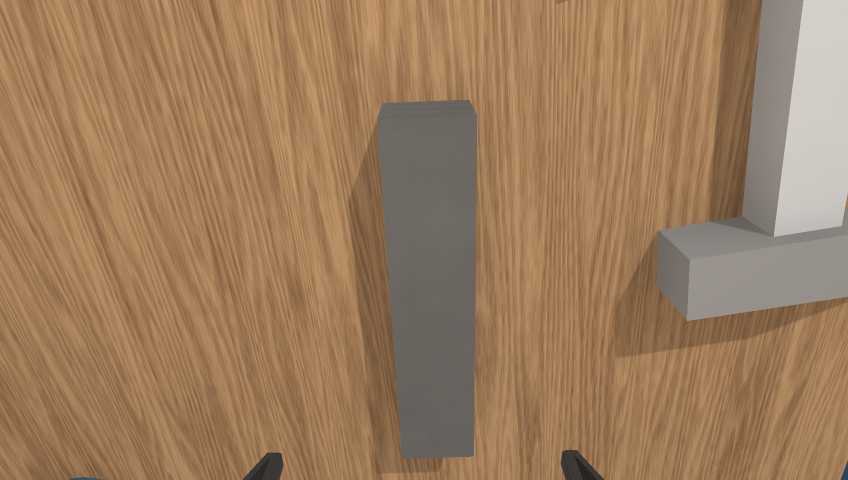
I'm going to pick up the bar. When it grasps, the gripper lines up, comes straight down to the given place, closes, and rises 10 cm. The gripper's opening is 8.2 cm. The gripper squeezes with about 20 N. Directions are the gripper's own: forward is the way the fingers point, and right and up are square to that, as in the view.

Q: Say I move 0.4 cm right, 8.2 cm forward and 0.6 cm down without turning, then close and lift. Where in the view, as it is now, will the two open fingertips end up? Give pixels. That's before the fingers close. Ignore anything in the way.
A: (339, 320) and (522, 318)

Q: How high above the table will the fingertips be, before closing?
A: 0.6 cm

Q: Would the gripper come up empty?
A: No
